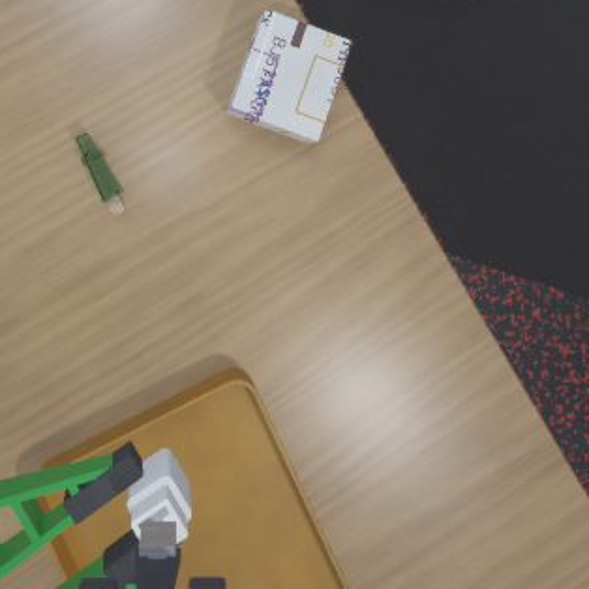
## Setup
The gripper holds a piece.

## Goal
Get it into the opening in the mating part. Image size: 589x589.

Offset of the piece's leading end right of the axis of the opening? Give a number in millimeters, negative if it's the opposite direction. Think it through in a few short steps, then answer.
Tip at (159, 537), opening at (159, 529)
Gap along the axis ≈ 10.4 mm
Pushed straight in, it lands at (159, 509)
Its miss has a component of 0.2 px left
Scale that way ≈ 3.7 px/mm
Offset = 0.2 / 3.7 = 0.1 mm
Answer: -0.1
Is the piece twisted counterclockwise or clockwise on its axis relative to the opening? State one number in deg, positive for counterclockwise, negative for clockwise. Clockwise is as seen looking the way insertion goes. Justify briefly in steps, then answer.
Across its tip, its midline runs from (143, 537) to (175, 537)
Matched to the opening, that would run from (145, 546) to (173, 529)
So it's rolled about 31° clockwise
Answer: -31
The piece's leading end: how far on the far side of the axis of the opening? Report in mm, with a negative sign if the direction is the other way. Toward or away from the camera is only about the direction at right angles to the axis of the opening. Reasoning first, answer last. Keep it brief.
Tip at (159, 537), opening at (159, 529)
Gap along the axis ≈ 10.4 mm
Pushed straight in, it lands at (159, 509)
Its miss has a component of 19.6 px closer to the camera
Scale that way ≈ 3.85 px/mm
Offset = 19.6 / 3.85 = 5.1 mm
Answer: -5.1
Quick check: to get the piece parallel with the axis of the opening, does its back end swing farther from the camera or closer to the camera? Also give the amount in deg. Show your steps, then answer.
Tip at (159, 537)
10 mm back along its center line: (156, 571)
If it were straight, that would be at (159, 569)
The difference has a component of 1.8 px farther from the camera
At about 4.54 px/mm, that's 1.8 / 4.54 = 0.4 mm
Its back end leans asin(0.4 / 10) = 2° that way, so its tip points closer to the camera
Answer: 2° closer
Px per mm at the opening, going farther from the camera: 3.9
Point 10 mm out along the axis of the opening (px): (159, 557)
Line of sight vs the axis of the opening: 34°
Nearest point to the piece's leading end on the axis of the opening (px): (159, 559)
